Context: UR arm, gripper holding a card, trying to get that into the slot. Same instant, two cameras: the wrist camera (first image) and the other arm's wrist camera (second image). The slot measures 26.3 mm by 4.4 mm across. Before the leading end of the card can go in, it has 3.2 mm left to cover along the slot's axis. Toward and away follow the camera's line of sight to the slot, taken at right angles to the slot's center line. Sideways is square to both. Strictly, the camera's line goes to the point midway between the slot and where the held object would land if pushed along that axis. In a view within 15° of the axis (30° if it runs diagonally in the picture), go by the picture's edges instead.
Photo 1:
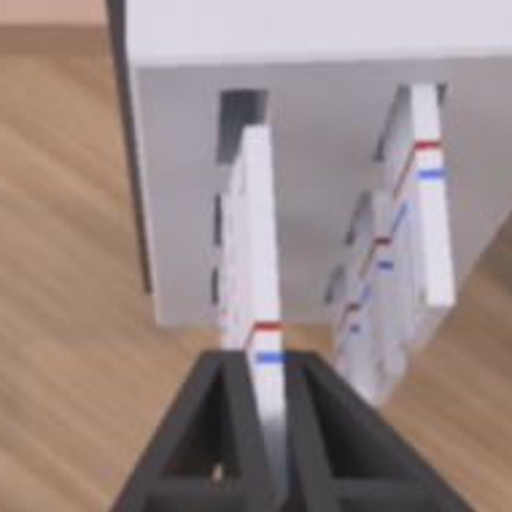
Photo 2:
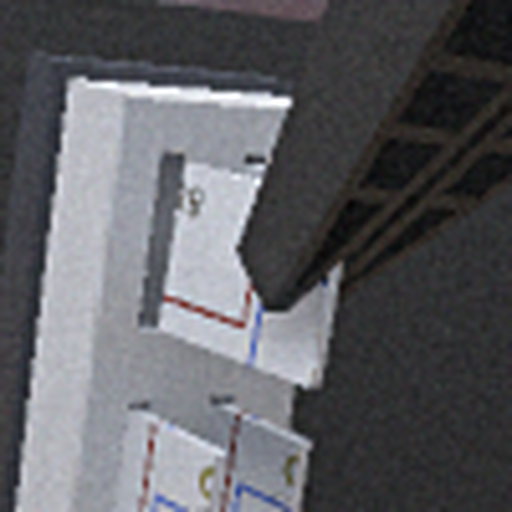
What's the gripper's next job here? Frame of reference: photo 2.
Twist the card 3.2 degrees counterclockwise, as seen from its tail end. Then push it straight in.
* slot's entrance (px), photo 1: [241, 131]
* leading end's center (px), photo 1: [246, 163]
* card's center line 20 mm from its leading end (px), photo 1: [256, 376]
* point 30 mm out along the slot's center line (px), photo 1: [256, 453]
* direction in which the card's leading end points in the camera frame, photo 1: [0.00, -0.93, 0.37]
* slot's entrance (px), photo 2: [162, 242]
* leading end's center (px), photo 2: [177, 247]
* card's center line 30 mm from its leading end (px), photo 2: [320, 292]
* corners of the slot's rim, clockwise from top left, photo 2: [162, 152], [186, 153], [162, 329], [138, 331]
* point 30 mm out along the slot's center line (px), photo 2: [301, 291]
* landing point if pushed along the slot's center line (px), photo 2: [163, 242]
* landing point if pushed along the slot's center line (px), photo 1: [244, 131]
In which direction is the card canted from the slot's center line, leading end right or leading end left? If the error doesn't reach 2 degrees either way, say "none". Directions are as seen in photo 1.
none
